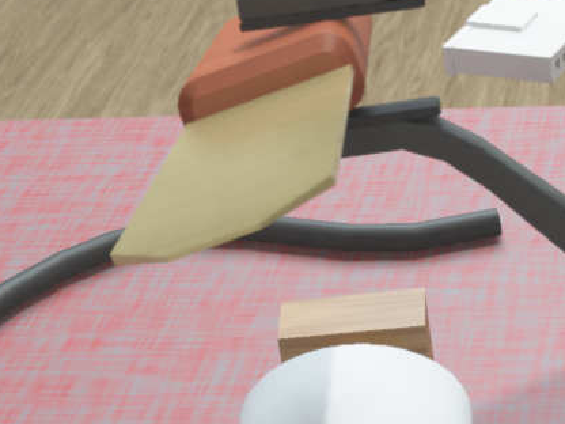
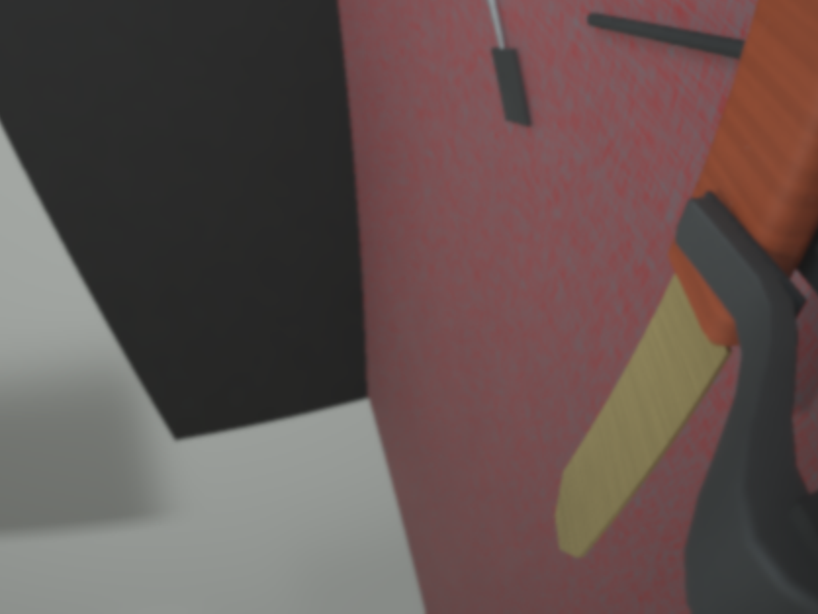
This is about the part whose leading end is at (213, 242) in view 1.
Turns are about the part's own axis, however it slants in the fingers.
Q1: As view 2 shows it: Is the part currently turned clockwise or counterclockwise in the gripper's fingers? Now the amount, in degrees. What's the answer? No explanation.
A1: Clockwise, 12°
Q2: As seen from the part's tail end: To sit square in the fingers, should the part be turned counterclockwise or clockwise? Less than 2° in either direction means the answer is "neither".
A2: Counterclockwise
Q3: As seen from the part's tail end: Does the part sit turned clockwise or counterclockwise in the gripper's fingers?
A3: Clockwise
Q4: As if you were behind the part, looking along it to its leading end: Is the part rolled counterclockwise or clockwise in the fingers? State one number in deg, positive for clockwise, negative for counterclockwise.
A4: 12
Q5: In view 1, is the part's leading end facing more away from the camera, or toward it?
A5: Toward
